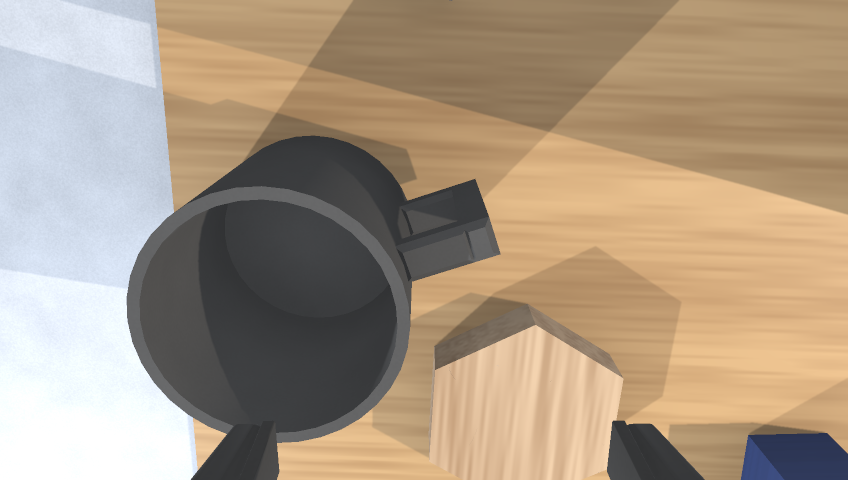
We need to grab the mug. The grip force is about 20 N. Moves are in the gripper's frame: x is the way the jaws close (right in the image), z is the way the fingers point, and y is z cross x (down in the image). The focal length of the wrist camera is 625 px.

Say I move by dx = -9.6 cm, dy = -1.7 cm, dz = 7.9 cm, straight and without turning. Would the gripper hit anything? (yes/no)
yes

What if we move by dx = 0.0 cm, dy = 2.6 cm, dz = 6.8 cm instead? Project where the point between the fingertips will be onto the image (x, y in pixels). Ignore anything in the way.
(434, 371)

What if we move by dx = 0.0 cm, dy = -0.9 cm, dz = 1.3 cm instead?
(441, 358)
